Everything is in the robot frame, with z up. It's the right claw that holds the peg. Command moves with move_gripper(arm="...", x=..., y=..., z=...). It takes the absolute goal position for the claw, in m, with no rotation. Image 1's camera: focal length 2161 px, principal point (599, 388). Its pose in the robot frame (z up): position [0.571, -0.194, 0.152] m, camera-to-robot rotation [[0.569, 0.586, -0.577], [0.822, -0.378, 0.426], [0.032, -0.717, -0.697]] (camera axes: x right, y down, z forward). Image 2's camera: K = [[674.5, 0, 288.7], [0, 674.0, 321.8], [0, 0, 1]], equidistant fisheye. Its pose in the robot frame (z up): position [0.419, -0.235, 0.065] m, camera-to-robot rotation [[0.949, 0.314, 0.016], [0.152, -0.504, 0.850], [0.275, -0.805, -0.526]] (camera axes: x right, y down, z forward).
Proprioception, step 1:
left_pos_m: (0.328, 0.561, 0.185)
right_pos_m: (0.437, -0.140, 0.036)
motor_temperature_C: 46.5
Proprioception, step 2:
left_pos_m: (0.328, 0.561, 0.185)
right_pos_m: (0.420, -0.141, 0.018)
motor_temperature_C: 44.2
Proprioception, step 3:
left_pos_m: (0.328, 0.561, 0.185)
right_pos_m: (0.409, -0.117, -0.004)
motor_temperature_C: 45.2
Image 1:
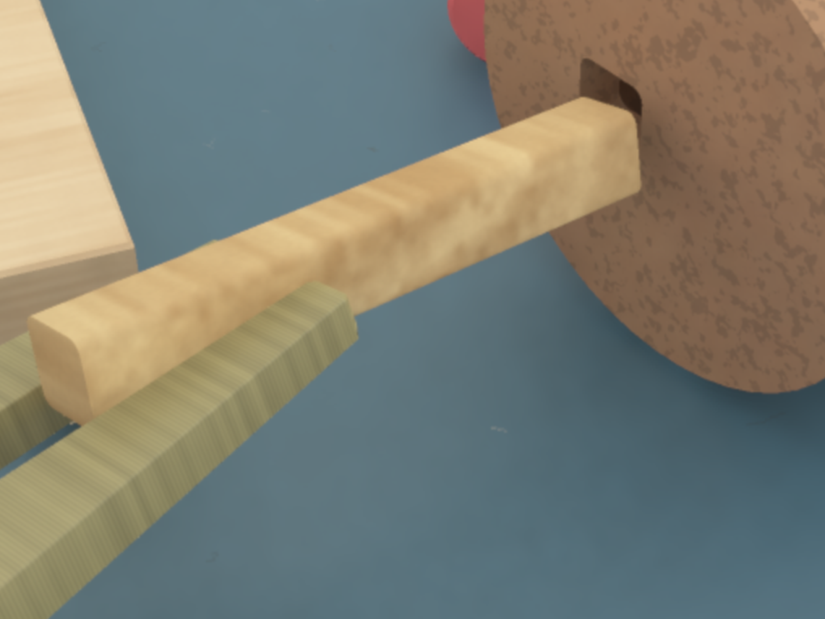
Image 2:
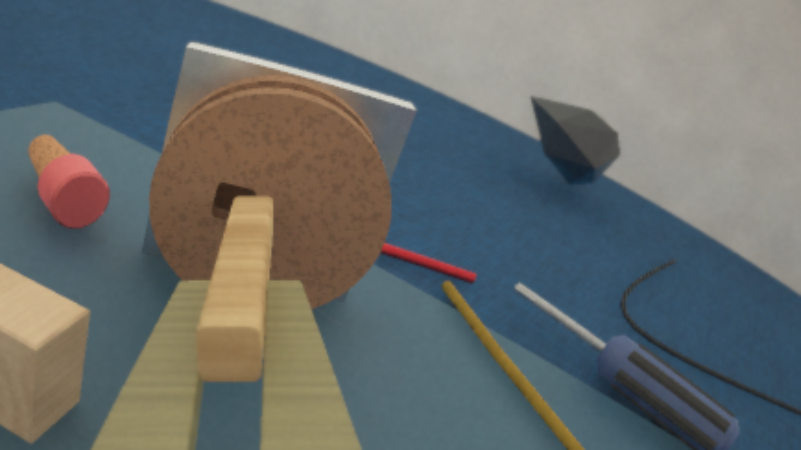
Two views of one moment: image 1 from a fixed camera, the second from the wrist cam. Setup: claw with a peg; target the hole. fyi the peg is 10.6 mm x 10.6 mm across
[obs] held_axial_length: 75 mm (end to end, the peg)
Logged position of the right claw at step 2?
(0.420, -0.141, 0.018)
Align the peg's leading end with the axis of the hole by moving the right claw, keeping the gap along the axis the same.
move_gripper(arm="right", x=0.403, y=-0.118, z=-0.005)
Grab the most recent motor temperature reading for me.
45.2 C
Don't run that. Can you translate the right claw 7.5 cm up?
move_gripper(arm="right", x=0.409, y=-0.117, z=0.071)
